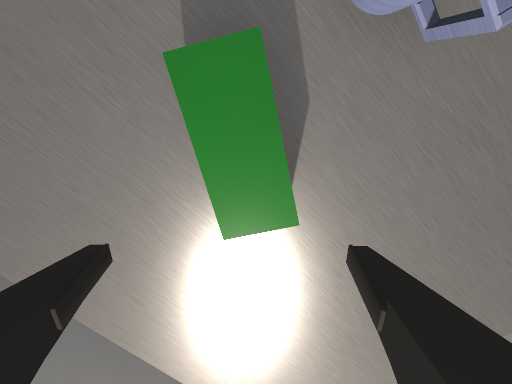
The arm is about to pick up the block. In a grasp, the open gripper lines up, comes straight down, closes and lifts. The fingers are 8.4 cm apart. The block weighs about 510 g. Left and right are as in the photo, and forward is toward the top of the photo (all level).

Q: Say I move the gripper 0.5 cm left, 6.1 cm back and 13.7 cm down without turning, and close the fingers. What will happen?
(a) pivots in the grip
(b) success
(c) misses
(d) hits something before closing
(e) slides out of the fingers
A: d
